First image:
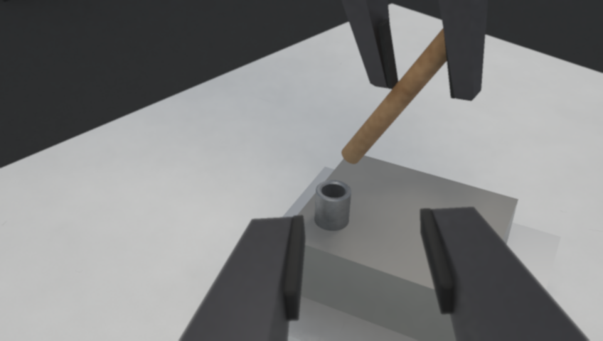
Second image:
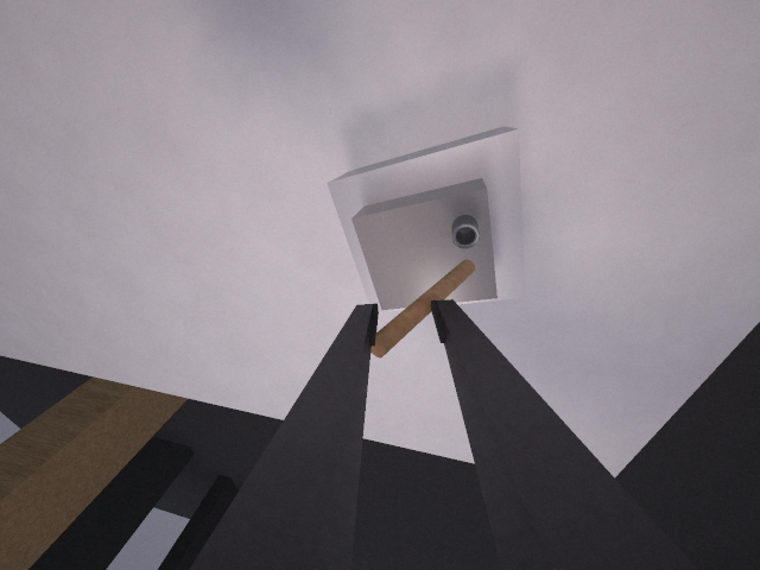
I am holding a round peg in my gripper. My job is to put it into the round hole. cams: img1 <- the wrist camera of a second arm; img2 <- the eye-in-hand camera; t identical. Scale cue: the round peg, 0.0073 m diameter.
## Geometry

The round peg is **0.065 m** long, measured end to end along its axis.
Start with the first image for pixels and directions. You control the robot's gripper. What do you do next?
Swing the round peg's back end 25.7 deg to the left and 14.8 deg further from the camera, pivoting on its leading end. Move the round peg 5 mm to the left and 11 mm nearer to the camera. Then push it straight in.

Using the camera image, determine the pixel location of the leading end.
[350, 155]

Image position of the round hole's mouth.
[333, 189]

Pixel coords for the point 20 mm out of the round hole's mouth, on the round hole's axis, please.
[336, 141]

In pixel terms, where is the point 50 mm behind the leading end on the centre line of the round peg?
[429, 62]

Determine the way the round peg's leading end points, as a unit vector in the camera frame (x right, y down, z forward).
[-0.43, 0.55, 0.71]

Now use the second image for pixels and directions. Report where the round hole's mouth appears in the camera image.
[465, 236]

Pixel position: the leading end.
[467, 266]

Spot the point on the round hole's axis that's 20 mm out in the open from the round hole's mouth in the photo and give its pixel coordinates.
[467, 254]

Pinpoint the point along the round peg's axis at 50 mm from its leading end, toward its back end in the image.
[402, 324]

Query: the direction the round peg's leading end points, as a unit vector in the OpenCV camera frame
[0.66, -0.46, 0.59]

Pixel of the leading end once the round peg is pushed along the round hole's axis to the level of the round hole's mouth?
[467, 259]

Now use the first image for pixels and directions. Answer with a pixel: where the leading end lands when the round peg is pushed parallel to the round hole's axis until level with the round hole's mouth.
[348, 173]
